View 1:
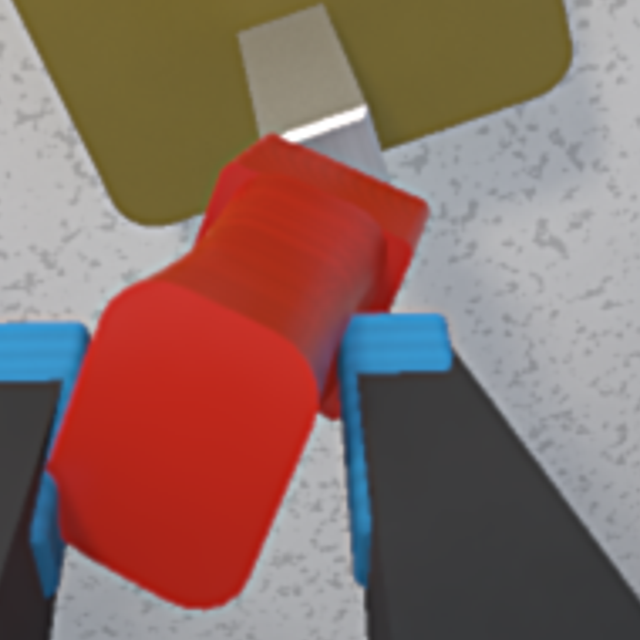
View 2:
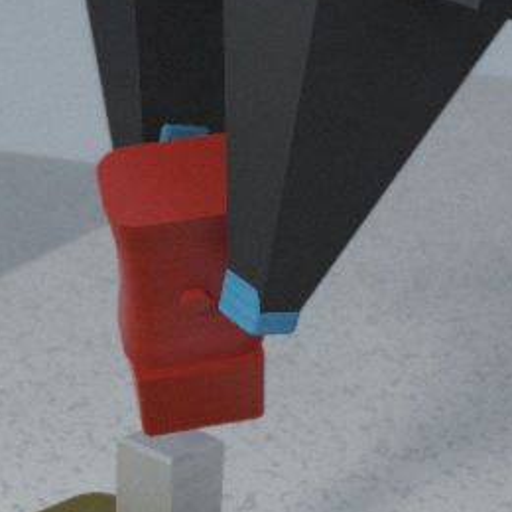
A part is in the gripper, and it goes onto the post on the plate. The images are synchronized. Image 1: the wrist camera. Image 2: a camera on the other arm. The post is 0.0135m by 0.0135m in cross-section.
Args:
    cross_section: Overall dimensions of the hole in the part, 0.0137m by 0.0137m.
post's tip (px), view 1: [330, 171]
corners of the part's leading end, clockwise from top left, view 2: [125, 346], [241, 327], [266, 418], [144, 439]
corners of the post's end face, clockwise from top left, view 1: [271, 149], [363, 117], [387, 192], [299, 223]
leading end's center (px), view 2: [194, 381]
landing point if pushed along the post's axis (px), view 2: [191, 443]
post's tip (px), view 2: [171, 437]
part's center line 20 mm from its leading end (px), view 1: [267, 315]

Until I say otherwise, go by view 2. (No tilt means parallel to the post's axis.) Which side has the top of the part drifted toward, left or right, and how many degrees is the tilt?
Left, 4.1°

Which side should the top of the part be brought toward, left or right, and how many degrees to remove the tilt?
Right, 4.1°
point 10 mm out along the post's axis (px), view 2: [172, 384]
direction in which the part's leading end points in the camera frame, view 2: [0.01, 0.57, 0.82]

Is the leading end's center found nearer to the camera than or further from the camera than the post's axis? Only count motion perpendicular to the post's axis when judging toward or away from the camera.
nearer

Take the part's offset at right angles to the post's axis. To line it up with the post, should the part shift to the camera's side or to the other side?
the other side

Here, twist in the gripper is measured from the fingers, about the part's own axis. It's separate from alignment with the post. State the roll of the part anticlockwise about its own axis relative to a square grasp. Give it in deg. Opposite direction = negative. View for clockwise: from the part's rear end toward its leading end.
-21.8
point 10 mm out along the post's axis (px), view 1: [346, 219]
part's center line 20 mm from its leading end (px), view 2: [188, 298]
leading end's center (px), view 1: [316, 245]

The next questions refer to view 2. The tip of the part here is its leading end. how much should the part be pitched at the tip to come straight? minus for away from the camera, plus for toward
+28.8°

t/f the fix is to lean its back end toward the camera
false
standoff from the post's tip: 11.6 mm
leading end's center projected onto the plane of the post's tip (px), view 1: [301, 188]

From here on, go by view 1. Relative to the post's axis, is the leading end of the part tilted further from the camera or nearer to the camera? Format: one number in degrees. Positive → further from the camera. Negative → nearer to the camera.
24.0

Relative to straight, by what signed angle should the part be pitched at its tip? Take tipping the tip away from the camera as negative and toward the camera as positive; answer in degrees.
+24.0°
